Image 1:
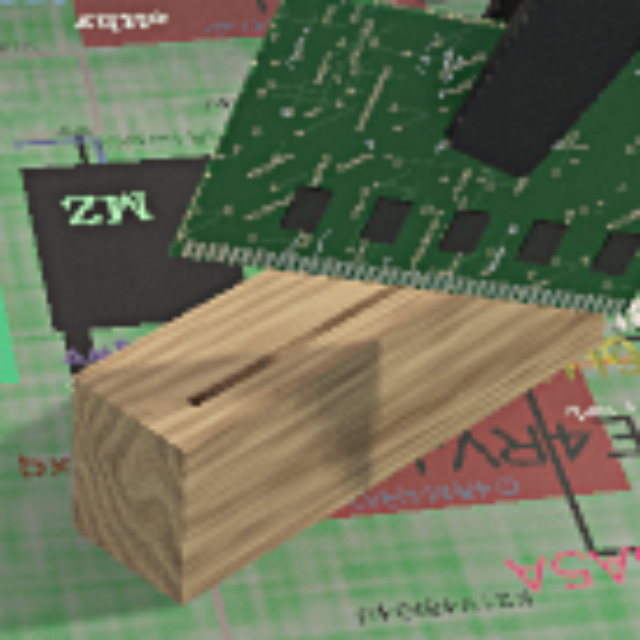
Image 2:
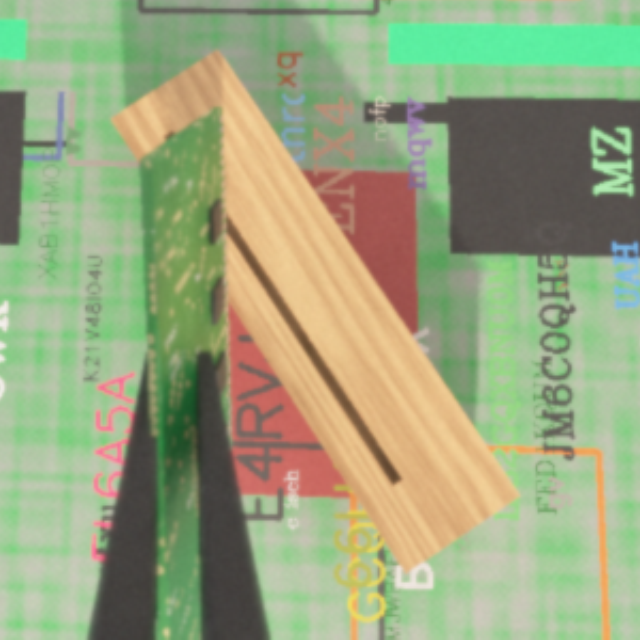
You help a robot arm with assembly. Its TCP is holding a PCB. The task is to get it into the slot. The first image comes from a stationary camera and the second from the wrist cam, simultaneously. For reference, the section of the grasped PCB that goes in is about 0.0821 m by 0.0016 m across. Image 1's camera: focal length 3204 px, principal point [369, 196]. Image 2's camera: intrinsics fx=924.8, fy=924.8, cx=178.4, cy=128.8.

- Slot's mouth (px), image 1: [367, 303]
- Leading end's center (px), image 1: [403, 284]
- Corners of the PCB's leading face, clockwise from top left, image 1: [180, 251], [612, 309], [614, 315], [182, 258]
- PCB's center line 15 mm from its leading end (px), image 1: [436, 220]
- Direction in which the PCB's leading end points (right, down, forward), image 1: [-0.35, 0.72, 0.60]
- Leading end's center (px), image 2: [224, 320]
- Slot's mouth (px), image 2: [279, 302]
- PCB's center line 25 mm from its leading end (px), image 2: [201, 372]
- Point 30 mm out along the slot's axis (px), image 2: [290, 310]
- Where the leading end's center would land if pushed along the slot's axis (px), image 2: [224, 317]
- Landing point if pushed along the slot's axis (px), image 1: [399, 339]

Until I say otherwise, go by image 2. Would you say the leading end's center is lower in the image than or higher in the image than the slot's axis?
Lower

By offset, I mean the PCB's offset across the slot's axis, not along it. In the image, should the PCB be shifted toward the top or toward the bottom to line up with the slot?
Toward the top

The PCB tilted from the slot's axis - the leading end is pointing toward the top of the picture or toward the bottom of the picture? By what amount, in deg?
Up, 16°

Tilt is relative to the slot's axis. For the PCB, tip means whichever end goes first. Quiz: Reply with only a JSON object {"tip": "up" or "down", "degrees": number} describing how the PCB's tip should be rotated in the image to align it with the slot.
{"tip": "down", "degrees": 16}

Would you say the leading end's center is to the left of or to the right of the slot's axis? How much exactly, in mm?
Left, 11.1 mm

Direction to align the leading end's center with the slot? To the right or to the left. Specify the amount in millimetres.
Right, 11.1 mm

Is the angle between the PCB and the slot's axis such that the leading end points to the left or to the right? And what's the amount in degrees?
Right, 9°

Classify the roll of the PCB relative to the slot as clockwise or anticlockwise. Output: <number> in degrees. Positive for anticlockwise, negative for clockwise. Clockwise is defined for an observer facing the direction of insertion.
-33

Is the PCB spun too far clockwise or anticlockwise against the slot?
clockwise

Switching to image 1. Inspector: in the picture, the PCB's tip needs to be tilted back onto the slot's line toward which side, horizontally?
Right

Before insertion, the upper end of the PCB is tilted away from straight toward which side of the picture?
Right

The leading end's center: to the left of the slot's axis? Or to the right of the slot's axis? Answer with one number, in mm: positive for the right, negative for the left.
5.7

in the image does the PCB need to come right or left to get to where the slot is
left
